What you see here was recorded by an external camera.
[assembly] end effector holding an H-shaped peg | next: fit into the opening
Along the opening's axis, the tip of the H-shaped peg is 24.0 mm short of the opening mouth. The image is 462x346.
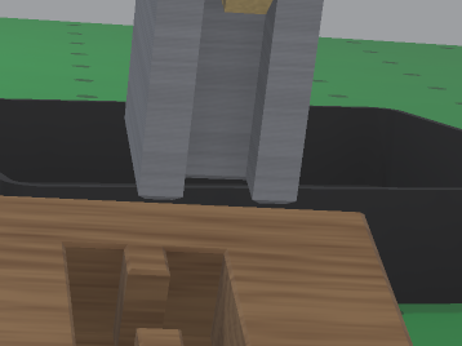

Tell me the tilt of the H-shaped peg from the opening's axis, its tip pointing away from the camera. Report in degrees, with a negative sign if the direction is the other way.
-4

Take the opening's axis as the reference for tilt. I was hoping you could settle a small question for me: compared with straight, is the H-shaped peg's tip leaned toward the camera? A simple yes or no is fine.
Yes
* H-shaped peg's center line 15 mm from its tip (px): [217, 72]
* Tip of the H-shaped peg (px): [206, 165]
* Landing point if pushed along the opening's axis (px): [185, 300]
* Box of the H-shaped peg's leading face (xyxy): [133, 130, 282, 203]
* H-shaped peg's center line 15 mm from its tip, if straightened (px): [220, 75]

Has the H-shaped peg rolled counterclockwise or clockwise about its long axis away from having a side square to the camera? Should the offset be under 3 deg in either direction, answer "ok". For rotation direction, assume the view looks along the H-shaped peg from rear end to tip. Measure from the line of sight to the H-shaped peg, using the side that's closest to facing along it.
Counterclockwise

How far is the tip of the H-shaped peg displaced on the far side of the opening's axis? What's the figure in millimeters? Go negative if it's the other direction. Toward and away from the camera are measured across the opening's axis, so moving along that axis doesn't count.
0.9

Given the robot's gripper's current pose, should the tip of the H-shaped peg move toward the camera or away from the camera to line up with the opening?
Toward
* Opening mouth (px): [154, 298]

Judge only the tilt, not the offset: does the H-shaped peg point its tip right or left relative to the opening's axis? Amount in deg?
Right, 2 deg

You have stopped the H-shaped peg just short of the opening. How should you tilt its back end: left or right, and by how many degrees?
Right, 2°
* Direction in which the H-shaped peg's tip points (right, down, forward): [-0.06, 0.93, 0.36]
